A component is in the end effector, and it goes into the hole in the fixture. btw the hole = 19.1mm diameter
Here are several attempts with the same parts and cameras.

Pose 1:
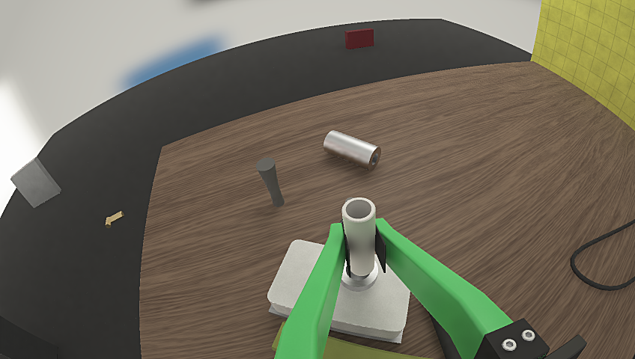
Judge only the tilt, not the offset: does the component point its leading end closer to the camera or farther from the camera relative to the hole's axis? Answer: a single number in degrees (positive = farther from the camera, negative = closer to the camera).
0.7

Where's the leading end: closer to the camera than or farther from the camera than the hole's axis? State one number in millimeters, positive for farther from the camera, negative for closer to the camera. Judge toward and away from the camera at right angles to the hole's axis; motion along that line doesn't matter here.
-2

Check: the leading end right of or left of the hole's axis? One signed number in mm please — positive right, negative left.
2

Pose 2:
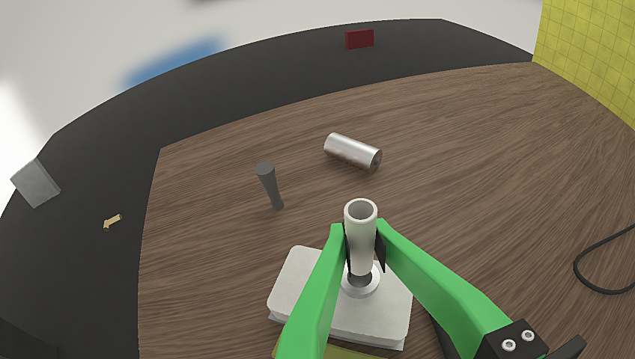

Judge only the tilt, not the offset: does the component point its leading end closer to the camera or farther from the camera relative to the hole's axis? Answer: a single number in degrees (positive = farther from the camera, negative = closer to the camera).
1.3

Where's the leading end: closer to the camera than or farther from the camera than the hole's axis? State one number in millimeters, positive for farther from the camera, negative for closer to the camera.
5

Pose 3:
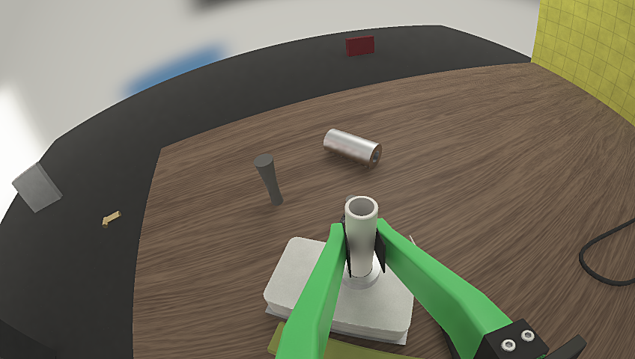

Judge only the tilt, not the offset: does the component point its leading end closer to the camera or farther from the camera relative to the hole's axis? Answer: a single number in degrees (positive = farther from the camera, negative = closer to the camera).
0.0

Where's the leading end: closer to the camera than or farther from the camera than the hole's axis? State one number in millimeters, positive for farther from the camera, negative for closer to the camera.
0

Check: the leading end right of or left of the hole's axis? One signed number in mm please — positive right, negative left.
0

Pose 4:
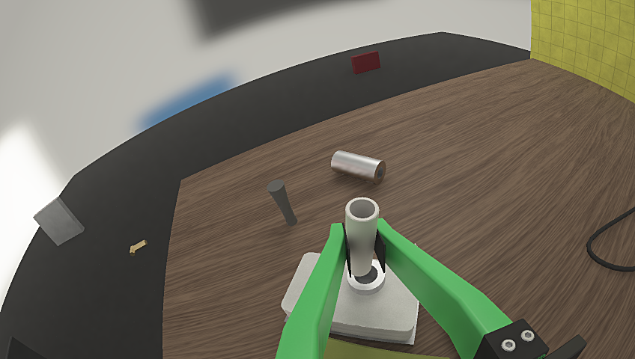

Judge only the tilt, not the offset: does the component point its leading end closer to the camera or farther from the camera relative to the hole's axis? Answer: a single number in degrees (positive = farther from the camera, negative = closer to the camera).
6.7

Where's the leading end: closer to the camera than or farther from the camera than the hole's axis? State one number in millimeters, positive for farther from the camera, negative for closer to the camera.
-4

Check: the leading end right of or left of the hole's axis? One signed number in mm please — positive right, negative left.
-4

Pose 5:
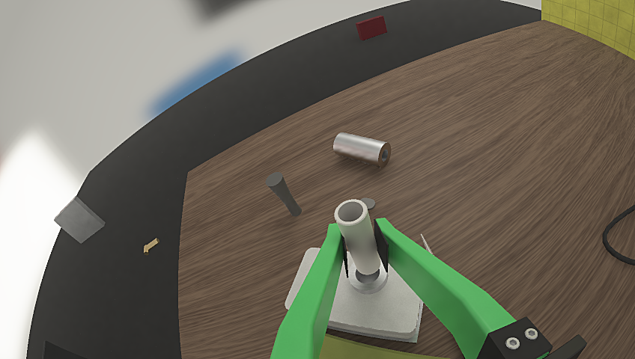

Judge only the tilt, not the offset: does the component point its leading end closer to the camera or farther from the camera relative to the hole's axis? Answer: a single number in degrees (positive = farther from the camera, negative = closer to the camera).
0.7

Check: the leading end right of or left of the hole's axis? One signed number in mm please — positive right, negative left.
3

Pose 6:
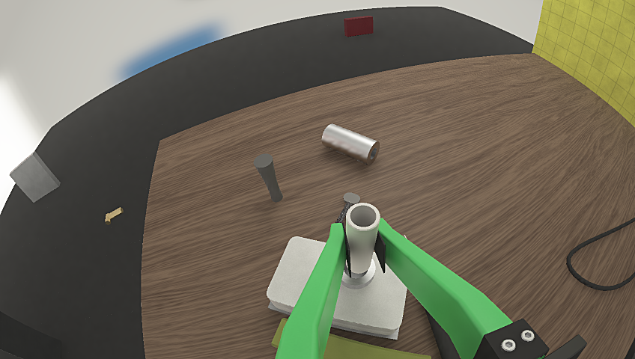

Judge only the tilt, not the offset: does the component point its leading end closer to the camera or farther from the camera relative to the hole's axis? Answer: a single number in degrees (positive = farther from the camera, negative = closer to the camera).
3.9

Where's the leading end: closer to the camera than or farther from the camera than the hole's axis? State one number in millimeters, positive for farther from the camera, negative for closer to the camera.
-1

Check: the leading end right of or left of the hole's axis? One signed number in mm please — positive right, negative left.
2

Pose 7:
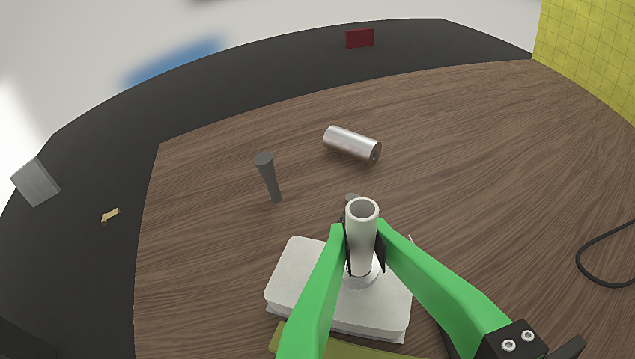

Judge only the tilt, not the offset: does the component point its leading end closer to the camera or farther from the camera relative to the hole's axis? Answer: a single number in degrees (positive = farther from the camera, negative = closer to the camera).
0.0

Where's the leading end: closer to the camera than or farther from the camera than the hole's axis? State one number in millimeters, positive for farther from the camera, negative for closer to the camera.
0

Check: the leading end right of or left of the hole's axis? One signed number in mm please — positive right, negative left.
0
